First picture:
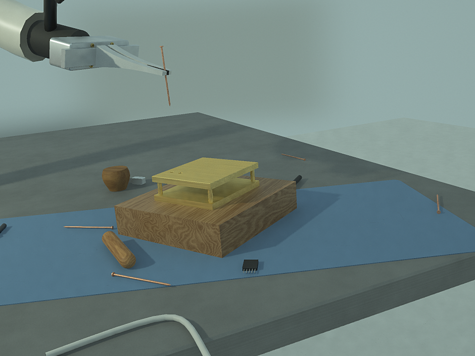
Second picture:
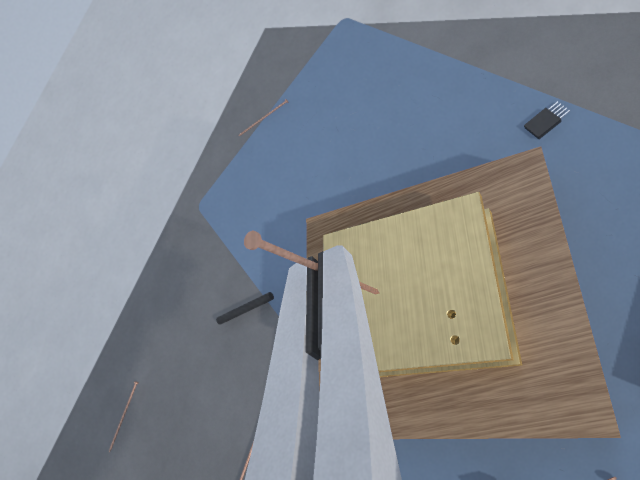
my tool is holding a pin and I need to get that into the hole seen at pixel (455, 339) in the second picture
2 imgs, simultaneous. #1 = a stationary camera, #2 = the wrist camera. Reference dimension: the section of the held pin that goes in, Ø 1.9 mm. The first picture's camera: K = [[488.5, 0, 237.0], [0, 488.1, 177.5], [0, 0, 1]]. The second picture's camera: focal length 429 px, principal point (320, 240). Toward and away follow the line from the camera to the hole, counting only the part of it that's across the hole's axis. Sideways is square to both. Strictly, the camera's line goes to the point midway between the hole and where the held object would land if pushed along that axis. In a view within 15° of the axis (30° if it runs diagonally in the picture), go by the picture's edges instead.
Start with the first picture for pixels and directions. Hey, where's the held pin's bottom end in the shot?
(170, 106)
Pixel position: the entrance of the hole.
(172, 171)
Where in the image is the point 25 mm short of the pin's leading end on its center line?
(166, 83)
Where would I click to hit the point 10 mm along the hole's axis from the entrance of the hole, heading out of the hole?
(171, 163)
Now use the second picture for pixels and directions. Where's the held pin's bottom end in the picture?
(379, 293)
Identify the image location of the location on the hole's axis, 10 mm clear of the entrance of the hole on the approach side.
(448, 336)
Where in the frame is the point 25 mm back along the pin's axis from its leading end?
(342, 277)
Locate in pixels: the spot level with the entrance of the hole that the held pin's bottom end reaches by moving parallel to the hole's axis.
(447, 329)
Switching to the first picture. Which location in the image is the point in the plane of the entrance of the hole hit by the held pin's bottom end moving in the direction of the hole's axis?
(177, 171)
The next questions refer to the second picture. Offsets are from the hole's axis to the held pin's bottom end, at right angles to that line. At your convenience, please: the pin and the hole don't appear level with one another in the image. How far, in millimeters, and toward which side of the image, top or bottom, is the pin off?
Toward the top, 2.6 mm
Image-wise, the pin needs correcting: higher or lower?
Lower
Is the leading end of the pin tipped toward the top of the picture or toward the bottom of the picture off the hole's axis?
Up
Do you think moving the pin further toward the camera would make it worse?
No
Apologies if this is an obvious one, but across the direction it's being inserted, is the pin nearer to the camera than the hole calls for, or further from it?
further
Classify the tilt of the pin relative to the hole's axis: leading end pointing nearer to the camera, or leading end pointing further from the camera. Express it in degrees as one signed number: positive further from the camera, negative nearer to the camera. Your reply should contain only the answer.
1
